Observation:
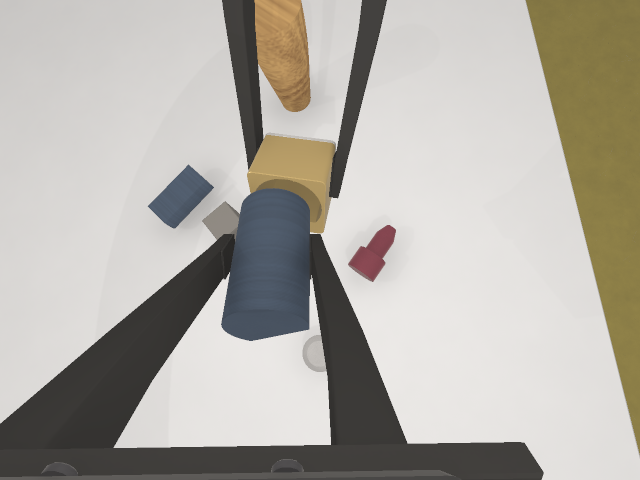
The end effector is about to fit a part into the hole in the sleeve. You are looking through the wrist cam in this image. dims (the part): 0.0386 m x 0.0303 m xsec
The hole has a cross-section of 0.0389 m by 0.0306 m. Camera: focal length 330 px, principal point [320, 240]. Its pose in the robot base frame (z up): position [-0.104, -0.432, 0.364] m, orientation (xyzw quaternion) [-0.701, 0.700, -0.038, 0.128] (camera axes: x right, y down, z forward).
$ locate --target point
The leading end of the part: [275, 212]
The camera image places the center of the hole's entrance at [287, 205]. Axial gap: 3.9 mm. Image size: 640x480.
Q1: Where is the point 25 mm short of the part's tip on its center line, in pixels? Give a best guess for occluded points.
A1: [272, 249]
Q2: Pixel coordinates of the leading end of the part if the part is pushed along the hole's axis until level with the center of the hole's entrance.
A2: [277, 207]
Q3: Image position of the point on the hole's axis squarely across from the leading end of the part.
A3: [286, 210]
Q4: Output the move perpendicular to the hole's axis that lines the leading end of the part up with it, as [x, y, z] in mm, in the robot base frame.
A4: [0.3, -6.4, 2.4]
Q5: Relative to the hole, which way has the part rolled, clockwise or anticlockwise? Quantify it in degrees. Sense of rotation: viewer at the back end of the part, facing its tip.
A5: 27 degrees anticlockwise
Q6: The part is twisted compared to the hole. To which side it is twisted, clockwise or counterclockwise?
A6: Counterclockwise
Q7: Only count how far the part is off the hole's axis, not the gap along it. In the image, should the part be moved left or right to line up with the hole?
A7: Right
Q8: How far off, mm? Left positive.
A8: 5.0 mm
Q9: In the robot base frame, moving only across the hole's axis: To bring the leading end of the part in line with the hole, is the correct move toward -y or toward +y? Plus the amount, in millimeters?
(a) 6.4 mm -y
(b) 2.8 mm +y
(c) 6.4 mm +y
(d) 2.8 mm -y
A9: a
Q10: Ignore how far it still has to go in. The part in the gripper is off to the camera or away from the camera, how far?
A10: Away from the camera, 4.8 mm.
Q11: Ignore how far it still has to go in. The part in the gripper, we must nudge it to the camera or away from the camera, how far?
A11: To the camera, 4.8 mm.
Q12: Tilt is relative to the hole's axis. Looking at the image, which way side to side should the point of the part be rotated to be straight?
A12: Right
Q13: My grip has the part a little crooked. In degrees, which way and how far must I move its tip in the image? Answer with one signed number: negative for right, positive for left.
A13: -11°
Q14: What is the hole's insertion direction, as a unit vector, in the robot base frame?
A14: [0.90, -0.11, -0.43]
